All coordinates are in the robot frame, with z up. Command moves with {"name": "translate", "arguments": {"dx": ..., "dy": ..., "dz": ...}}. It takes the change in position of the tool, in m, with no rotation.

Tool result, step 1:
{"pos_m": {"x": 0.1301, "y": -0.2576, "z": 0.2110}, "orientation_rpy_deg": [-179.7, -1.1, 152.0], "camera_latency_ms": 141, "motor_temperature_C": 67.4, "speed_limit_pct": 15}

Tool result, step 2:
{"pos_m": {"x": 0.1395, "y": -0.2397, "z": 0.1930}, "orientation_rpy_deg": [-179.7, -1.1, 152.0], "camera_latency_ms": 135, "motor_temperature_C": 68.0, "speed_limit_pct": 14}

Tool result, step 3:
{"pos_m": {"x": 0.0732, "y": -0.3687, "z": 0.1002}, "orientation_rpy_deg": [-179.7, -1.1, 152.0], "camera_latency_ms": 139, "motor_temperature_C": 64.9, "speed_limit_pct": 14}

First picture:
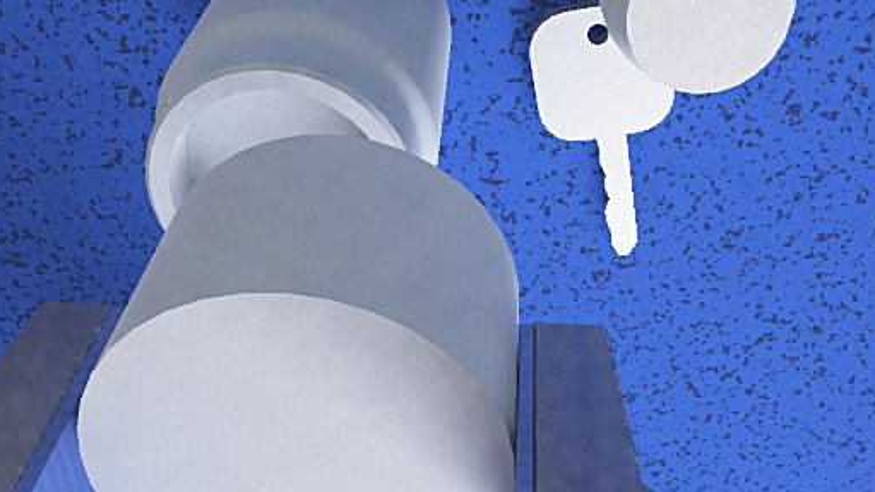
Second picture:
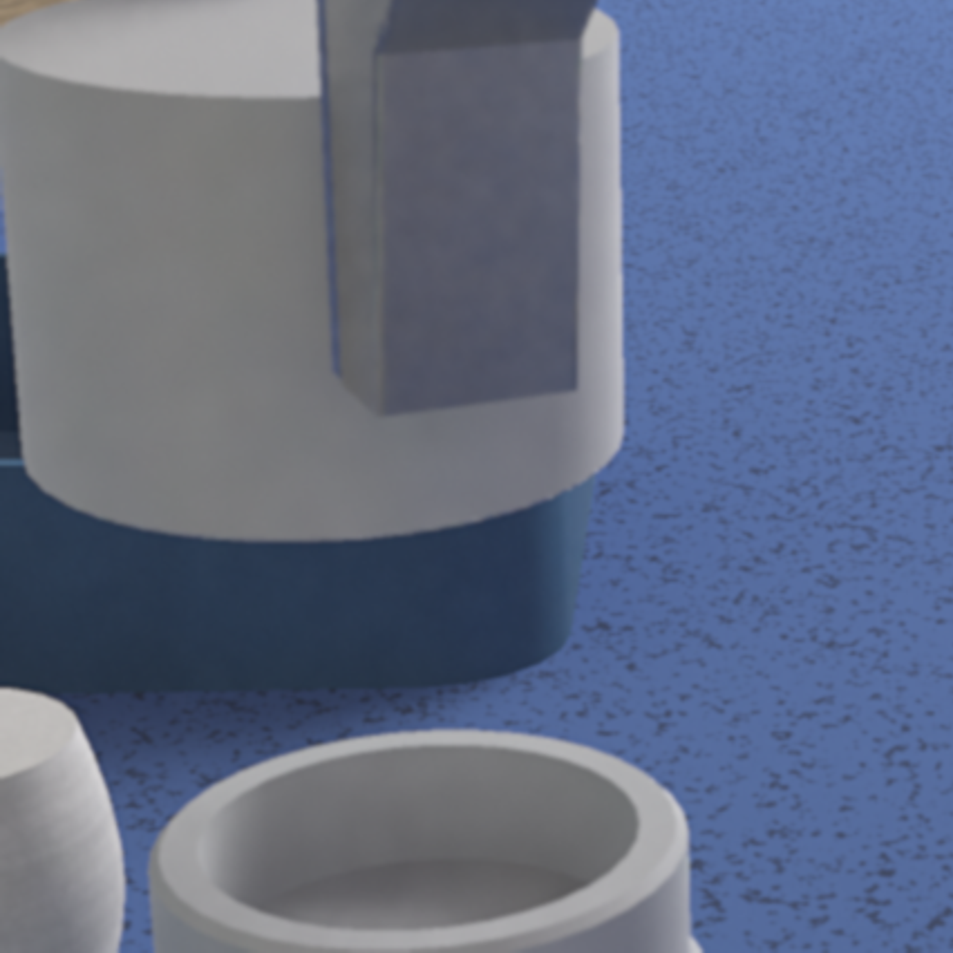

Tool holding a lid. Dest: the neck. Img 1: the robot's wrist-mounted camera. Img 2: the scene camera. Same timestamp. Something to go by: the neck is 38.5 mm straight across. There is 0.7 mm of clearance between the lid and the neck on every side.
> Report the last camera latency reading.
139 ms

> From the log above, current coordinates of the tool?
{"x": 0.0732, "y": -0.3687, "z": 0.1002}

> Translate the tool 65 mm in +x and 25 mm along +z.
{"name": "translate", "arguments": {"dx": 0.0650, "dy": 0.0000, "dz": 0.0250}}
